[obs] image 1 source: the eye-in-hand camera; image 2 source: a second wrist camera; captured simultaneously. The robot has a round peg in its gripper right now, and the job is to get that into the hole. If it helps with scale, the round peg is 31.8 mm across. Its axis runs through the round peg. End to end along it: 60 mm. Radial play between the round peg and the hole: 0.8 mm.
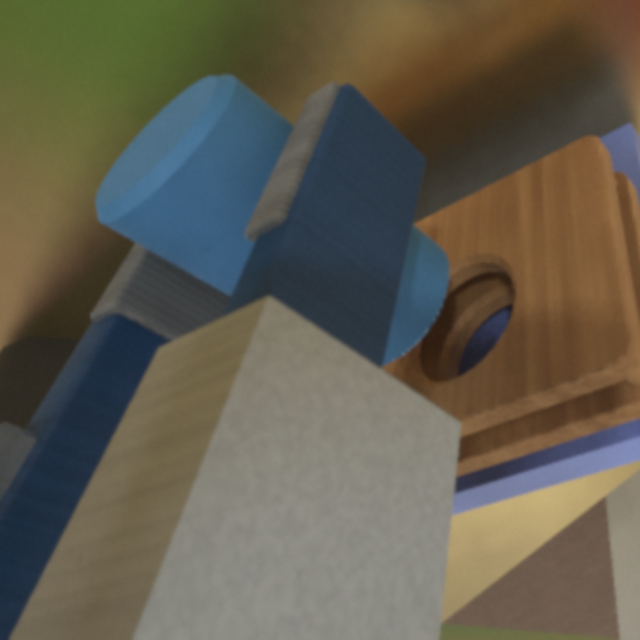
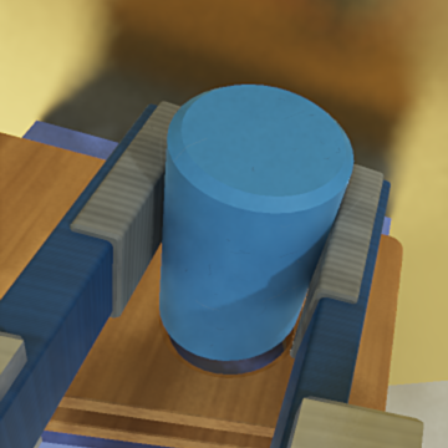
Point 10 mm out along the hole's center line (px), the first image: (429, 294)
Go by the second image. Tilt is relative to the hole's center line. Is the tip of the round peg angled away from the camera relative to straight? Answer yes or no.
yes
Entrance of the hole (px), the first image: (455, 315)
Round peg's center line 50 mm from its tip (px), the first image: (206, 172)
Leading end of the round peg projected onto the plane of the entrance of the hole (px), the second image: (223, 340)
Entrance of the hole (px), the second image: (235, 315)
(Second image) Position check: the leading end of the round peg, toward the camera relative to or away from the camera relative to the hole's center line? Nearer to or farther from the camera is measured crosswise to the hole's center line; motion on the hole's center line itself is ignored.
Toward
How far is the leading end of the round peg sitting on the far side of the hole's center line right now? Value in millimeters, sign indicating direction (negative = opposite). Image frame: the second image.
-8.0
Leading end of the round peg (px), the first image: (399, 305)
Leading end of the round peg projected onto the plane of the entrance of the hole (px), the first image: (450, 343)
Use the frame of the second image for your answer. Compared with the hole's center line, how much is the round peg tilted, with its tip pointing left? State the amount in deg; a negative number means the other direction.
-1
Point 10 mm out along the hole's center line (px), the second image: (240, 296)
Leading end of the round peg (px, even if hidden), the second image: (232, 304)
